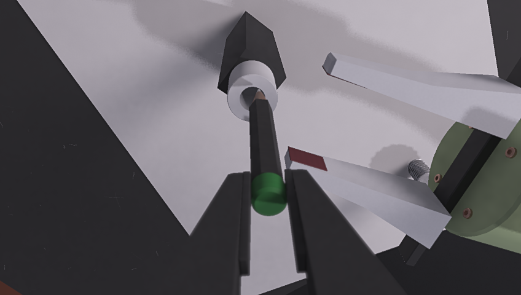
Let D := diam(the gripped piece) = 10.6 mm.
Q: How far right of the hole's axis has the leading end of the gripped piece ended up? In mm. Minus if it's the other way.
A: 3.6
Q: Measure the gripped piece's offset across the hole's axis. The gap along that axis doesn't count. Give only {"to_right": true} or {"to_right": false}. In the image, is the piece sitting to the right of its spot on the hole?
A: {"to_right": true}
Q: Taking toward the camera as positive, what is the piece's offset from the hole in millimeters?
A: 7.2 mm
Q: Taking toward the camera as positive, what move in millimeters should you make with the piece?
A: -7.2 mm
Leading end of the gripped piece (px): (258, 89)
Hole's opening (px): (252, 99)
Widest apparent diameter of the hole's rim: 26 px
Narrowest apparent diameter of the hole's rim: 24 px
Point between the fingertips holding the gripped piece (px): (267, 176)
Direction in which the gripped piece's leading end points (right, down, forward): [-0.04, -0.48, 0.88]
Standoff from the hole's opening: 6.2 mm
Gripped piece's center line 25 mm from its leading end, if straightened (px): (260, 109)
